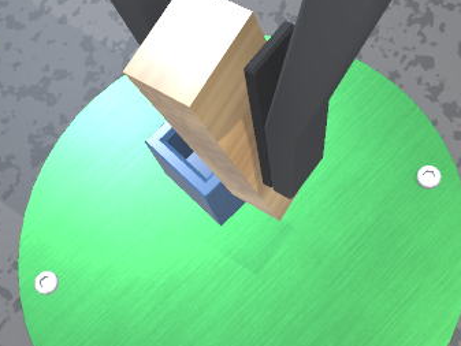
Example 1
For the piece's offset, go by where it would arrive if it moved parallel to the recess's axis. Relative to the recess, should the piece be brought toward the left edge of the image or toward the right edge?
It should be brought toward the left edge.
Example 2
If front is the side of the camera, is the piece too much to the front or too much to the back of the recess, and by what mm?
Too much to the front, 17 mm.
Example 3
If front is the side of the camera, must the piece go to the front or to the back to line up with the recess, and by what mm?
To the back, 17 mm.
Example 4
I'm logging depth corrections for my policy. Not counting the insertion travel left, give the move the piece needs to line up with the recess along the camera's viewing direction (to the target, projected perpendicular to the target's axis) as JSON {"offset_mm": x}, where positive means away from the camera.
{"offset_mm": 17}
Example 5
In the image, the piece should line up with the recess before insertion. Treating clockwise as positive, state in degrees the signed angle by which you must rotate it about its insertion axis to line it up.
+11.7°
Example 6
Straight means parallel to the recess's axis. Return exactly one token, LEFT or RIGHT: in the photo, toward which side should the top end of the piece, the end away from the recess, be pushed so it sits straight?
RIGHT
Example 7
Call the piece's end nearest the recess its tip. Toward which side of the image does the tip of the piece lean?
Right
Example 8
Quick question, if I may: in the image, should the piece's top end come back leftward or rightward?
It should come back 6.5° rightward.
